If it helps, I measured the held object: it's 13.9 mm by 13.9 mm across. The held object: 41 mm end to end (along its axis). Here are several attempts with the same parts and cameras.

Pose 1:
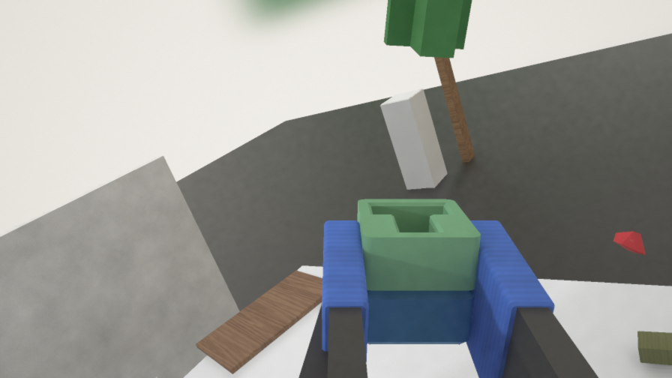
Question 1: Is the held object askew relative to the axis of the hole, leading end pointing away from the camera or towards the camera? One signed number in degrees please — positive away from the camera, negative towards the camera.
8
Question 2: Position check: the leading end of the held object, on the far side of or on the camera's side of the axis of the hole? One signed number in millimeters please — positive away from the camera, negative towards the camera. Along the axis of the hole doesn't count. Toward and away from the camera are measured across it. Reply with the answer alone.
-3.7
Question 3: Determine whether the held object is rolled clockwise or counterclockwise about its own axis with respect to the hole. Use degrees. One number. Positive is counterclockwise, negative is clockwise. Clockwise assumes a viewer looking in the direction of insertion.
1
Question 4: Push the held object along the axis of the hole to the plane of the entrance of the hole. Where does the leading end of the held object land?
[417, 223]

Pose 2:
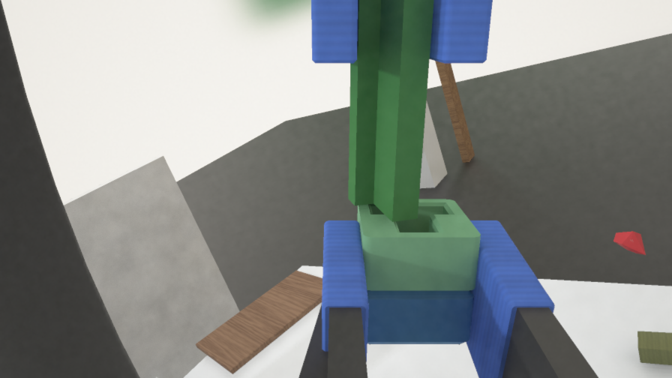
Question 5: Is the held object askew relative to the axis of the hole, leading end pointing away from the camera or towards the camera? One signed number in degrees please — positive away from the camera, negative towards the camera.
3
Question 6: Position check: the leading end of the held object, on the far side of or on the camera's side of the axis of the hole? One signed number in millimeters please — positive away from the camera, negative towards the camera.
3.2
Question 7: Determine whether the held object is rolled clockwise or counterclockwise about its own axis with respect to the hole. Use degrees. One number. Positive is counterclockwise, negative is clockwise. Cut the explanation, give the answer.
17
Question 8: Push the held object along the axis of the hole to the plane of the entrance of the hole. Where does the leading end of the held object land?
[390, 209]

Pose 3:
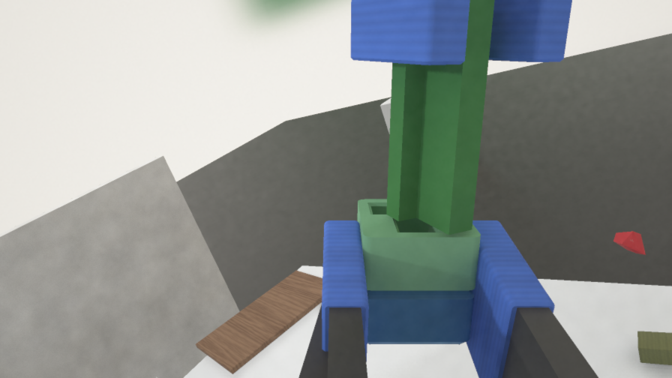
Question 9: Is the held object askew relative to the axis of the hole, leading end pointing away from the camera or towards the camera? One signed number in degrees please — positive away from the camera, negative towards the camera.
0
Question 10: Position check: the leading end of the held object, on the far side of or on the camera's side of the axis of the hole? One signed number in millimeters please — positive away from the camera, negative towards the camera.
-2.5
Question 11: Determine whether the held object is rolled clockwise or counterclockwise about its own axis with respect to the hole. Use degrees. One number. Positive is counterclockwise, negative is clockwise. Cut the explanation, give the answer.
27
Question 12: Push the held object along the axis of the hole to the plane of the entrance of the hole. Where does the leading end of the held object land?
[436, 222]

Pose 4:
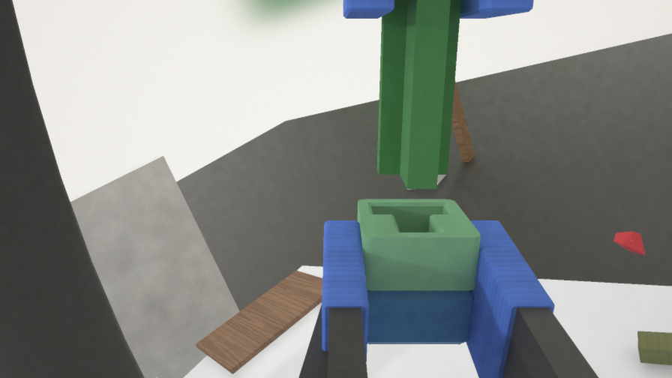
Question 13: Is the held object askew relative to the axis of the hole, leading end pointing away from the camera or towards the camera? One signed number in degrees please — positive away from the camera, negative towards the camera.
0
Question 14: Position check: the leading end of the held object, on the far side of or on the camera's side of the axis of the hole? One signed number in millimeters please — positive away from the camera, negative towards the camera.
0.0
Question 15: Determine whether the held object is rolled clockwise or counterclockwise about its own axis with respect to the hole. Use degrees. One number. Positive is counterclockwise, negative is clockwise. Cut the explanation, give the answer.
0
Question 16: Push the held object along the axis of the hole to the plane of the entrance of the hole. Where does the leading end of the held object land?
[413, 216]

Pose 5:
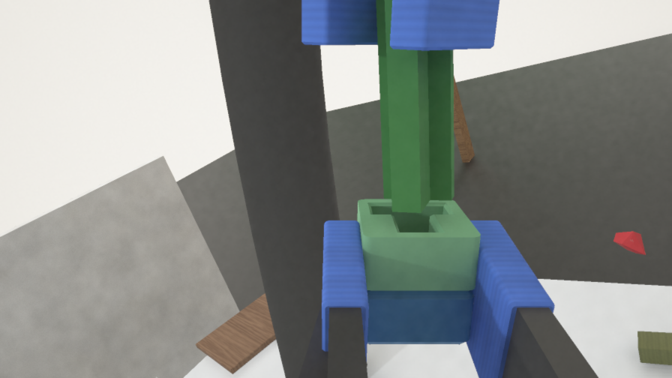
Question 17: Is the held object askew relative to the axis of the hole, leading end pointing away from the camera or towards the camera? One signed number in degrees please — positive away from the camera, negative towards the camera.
-4
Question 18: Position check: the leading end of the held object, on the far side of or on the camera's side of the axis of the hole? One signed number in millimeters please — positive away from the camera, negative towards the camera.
-0.2
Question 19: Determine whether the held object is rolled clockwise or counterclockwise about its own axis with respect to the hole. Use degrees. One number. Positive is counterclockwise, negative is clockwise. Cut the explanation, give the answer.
-21
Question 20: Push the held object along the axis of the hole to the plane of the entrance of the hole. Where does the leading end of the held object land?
[413, 216]

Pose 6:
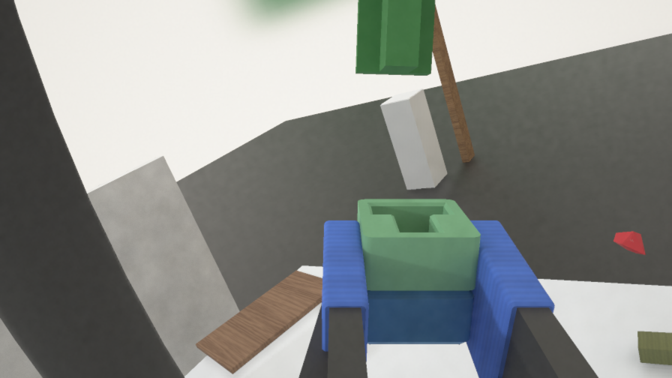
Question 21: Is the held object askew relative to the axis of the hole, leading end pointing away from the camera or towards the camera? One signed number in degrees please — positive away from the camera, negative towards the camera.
-10
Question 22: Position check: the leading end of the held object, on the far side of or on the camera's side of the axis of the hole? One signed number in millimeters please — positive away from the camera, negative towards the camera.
-2.2
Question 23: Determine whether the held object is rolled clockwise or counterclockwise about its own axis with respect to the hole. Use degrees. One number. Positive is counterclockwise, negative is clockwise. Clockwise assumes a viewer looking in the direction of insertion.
0
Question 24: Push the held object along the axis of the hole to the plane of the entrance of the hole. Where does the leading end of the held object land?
[389, 218]

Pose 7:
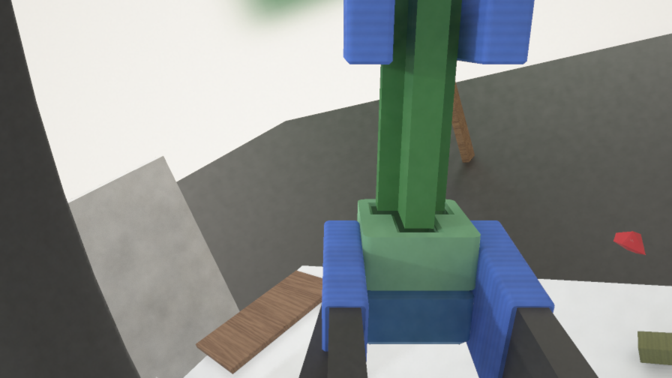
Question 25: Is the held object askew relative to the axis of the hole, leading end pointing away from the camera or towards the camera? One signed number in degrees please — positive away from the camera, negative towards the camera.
0
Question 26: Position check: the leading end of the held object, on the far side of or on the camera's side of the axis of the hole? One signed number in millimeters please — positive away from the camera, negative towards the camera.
0.0
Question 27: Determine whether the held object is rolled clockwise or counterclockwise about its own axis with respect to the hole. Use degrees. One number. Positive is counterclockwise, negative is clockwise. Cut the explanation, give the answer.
0
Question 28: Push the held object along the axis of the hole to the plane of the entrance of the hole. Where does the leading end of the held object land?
[413, 216]

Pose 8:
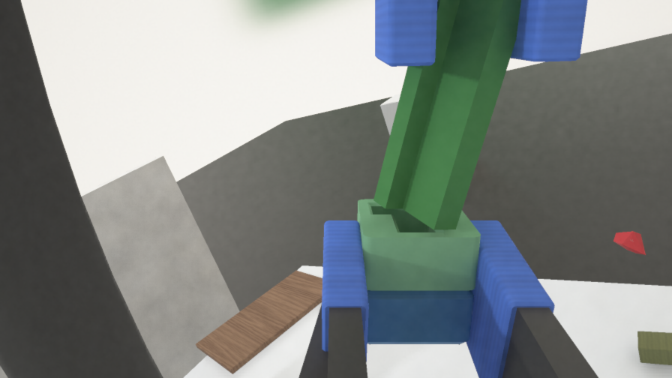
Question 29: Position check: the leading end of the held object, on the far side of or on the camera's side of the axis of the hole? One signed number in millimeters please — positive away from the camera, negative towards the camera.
-2.4
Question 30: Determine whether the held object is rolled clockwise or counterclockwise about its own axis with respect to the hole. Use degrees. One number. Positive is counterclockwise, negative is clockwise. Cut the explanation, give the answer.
28
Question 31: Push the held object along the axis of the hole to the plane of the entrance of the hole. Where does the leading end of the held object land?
[421, 220]
